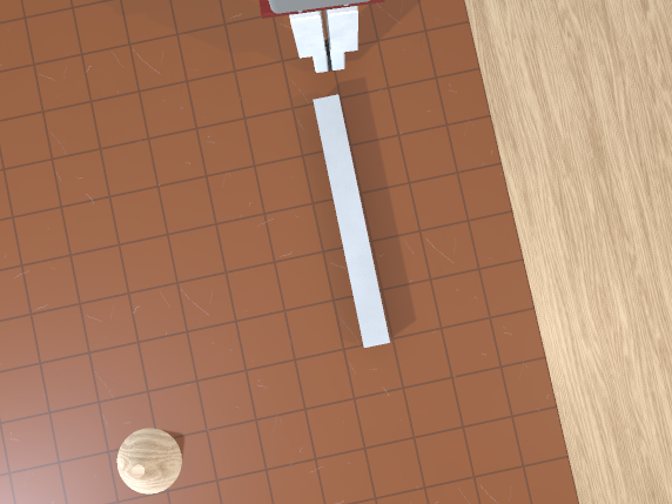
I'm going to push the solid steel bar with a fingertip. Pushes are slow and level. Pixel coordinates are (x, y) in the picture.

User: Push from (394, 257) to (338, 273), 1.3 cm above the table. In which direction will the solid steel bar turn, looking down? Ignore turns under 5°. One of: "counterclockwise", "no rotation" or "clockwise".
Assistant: clockwise
